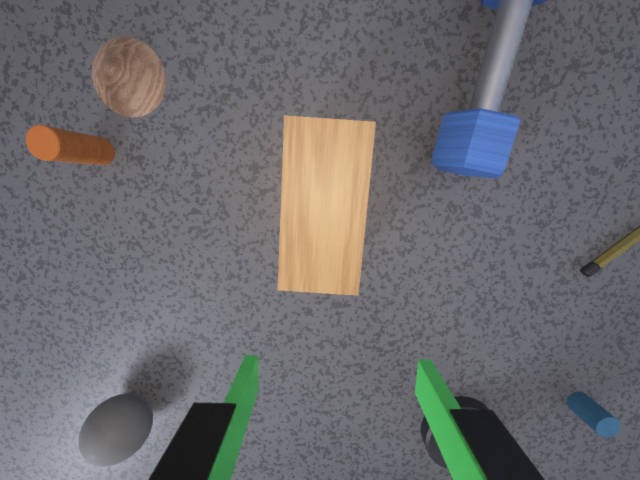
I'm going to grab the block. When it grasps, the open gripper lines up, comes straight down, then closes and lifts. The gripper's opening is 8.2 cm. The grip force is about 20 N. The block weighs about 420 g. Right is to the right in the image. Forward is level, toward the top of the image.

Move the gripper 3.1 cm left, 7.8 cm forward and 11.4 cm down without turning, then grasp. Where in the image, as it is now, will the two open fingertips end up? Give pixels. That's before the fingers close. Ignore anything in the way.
[248, 205] and [342, 207]

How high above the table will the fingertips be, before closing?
4.9 cm

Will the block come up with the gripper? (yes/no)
no

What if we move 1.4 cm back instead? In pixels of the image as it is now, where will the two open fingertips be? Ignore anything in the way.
[259, 396] and [414, 400]

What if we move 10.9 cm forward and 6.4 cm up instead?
[169, 122] and [550, 130]
